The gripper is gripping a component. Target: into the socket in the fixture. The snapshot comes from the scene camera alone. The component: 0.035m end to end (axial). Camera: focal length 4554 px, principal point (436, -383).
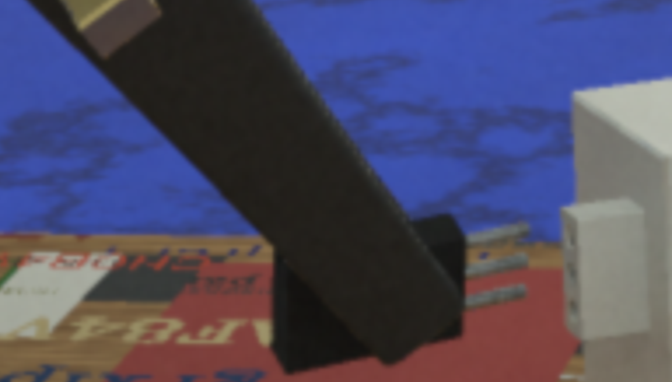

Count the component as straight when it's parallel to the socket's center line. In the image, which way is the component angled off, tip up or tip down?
Tip up

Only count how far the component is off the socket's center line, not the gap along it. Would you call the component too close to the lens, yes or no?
No

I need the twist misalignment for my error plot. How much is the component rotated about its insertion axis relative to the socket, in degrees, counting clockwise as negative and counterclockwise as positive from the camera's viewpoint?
-20°

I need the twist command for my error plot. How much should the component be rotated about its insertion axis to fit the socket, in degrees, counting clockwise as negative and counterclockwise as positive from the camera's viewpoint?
20°

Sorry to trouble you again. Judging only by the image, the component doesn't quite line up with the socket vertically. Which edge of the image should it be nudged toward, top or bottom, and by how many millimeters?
Bottom, 2.7 mm
